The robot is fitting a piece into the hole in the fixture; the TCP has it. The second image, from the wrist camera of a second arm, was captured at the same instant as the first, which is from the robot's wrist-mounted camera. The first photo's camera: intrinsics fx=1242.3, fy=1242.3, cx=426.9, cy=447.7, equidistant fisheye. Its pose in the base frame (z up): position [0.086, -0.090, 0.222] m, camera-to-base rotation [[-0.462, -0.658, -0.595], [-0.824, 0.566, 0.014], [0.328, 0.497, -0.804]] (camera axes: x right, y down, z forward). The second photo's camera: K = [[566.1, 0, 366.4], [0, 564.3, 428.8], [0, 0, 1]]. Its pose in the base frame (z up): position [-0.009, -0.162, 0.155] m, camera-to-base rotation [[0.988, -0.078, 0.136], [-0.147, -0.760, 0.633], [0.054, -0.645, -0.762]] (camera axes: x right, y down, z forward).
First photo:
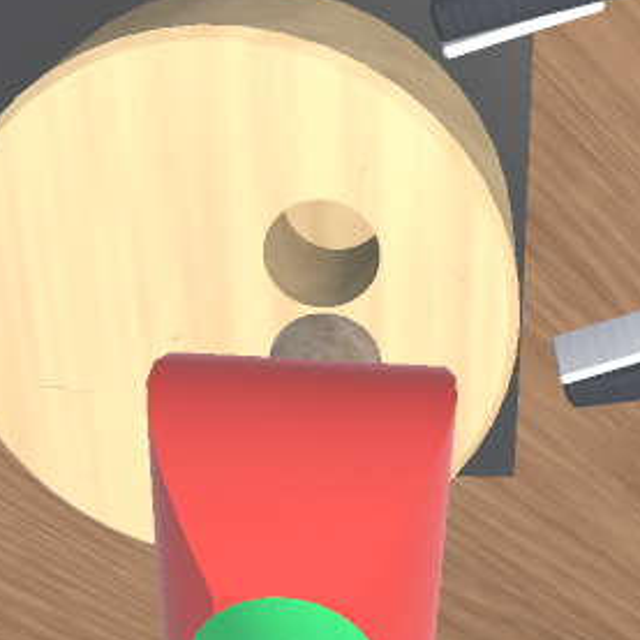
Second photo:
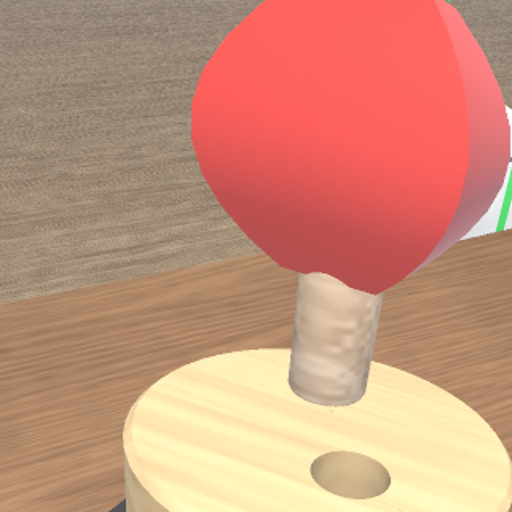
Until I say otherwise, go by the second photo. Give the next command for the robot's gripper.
Shift the piece 8.1 mm right. Then push it straight in.
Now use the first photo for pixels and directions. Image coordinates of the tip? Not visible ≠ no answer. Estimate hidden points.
[325, 360]
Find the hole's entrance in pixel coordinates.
[321, 254]
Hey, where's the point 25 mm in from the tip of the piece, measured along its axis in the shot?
[311, 457]
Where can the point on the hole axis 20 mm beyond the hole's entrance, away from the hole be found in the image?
[306, 311]
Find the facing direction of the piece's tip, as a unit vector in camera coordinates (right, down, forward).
[-0.01, -0.53, 0.85]
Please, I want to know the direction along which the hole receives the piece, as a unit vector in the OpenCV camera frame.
[0.02, -0.52, 0.85]
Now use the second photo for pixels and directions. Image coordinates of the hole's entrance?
[350, 473]
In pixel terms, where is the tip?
[326, 387]
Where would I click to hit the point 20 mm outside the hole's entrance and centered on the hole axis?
[367, 392]
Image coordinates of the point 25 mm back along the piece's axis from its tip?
[345, 263]
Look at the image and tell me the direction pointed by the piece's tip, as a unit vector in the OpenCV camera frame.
[-0.17, 0.84, 0.52]
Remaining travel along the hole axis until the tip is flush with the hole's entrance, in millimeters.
19.4 mm
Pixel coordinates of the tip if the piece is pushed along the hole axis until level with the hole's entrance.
[313, 467]
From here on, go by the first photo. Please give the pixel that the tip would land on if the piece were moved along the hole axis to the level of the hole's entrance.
[337, 301]
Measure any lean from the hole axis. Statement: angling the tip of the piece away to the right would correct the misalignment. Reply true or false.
true
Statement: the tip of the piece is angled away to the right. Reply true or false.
false
